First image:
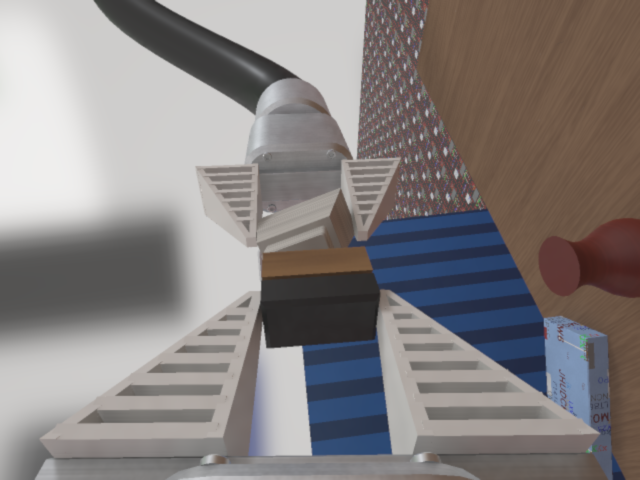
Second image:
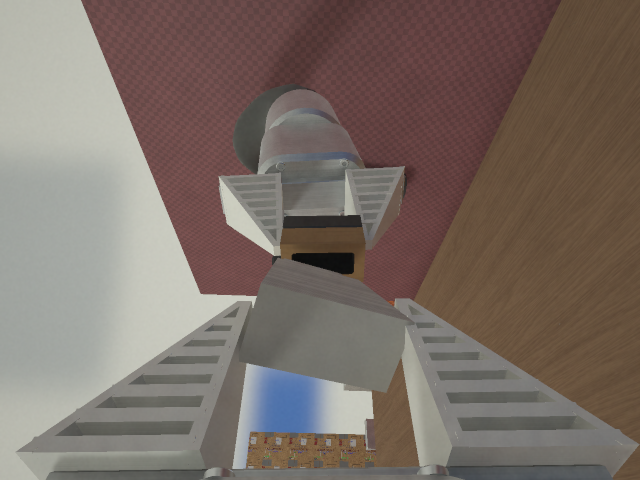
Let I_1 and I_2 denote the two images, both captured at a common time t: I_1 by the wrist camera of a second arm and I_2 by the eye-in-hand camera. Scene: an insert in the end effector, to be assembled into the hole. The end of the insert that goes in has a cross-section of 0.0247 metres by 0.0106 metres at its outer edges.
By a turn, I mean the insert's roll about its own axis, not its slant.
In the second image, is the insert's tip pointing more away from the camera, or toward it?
away

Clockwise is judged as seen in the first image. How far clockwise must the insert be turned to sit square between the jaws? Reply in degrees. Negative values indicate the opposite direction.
+19

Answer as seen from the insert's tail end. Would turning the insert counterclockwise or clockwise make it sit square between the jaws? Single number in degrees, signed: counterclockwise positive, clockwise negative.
+19

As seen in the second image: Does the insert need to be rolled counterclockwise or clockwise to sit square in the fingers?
counterclockwise
